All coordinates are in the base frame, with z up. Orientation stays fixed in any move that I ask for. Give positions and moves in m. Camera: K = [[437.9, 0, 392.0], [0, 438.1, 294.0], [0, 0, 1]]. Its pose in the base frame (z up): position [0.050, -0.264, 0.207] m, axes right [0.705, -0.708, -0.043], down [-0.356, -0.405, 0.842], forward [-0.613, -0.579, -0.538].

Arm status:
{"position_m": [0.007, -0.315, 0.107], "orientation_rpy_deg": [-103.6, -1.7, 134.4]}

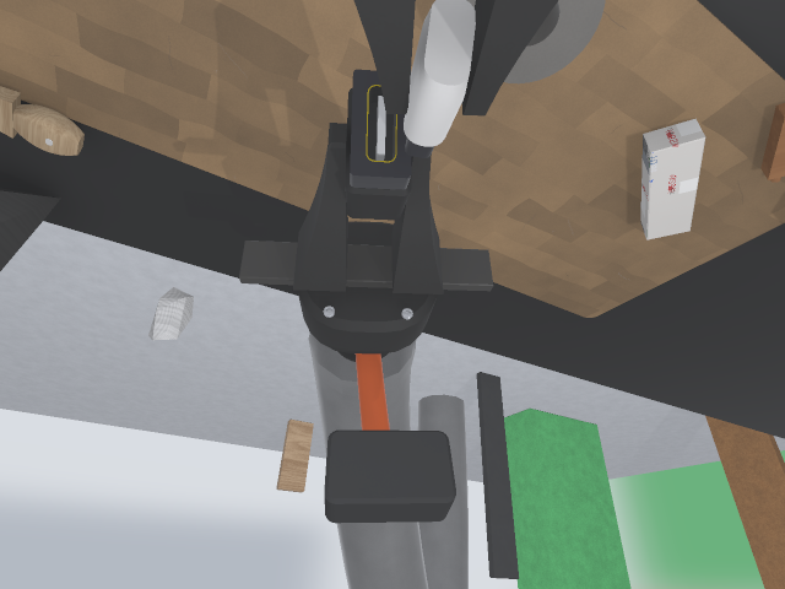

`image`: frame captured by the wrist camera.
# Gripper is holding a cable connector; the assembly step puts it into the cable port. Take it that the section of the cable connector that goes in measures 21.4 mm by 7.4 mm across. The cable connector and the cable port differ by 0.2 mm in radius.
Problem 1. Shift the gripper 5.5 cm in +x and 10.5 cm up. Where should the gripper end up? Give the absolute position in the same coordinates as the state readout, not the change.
[0.062, -0.315, 0.212]
